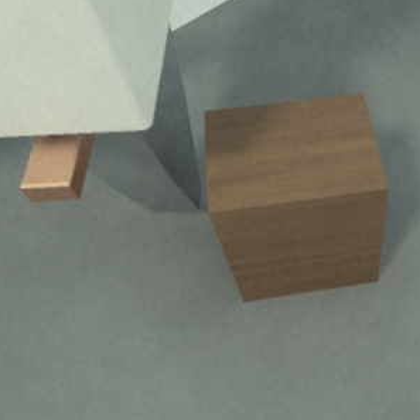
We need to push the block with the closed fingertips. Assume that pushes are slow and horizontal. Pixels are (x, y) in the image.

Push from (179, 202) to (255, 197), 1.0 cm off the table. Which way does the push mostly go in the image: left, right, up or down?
right

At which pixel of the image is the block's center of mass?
(299, 204)

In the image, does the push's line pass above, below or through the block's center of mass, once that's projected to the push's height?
Above it

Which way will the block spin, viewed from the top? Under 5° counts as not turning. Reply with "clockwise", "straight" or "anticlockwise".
clockwise
